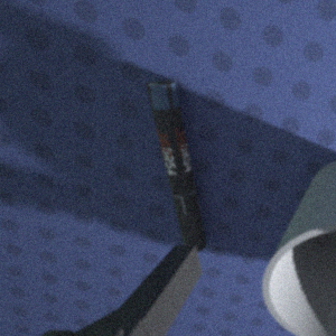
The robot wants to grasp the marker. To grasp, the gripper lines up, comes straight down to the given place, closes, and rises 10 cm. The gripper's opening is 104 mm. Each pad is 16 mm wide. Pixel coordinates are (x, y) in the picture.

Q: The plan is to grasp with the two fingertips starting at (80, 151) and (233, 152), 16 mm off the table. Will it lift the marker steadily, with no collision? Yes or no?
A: No
